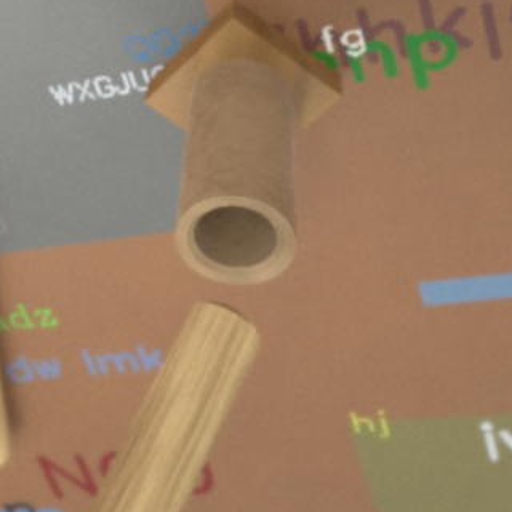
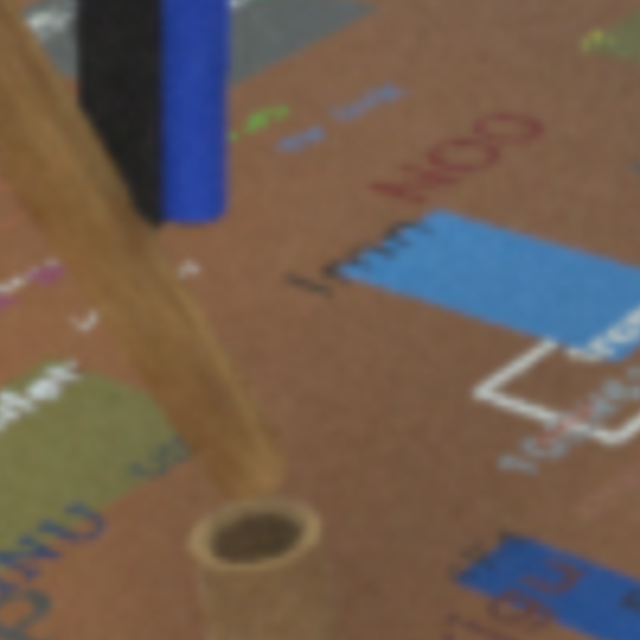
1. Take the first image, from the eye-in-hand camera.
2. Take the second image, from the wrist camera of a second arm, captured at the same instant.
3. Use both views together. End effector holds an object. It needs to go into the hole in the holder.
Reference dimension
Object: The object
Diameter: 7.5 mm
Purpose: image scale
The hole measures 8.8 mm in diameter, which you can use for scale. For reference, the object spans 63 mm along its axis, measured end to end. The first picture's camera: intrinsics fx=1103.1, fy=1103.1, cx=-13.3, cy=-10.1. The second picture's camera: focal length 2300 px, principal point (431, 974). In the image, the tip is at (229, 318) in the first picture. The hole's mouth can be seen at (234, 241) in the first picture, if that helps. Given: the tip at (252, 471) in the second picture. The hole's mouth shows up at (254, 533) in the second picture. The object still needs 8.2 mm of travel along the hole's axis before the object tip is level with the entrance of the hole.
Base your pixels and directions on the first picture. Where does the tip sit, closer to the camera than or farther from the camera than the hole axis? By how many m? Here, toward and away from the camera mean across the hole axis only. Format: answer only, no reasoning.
Farther, 0.0029 m

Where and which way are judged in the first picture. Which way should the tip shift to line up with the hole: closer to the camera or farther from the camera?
Closer

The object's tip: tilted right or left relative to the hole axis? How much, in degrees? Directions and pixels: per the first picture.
Right, 21°

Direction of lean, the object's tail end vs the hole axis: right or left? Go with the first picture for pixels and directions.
Left

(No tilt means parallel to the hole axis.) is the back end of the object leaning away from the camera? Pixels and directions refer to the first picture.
yes

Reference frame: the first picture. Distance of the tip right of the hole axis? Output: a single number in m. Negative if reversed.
-0.0002
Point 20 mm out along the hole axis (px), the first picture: (228, 393)
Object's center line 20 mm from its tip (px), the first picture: (141, 498)
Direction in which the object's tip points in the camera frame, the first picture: [0.52, -0.68, 0.51]
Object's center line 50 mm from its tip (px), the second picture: (19, 108)
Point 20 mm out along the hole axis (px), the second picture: (216, 344)
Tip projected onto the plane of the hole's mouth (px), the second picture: (267, 547)
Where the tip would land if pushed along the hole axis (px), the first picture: (232, 261)
